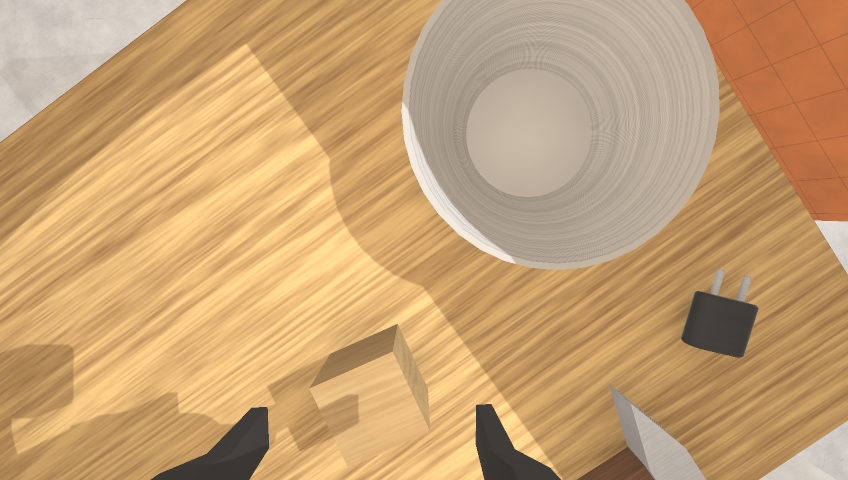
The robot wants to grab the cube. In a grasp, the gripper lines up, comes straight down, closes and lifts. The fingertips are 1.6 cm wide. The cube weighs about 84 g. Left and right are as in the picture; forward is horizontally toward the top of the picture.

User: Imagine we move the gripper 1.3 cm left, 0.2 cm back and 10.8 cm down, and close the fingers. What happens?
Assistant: A finger catches its edge, and pushes it aside.
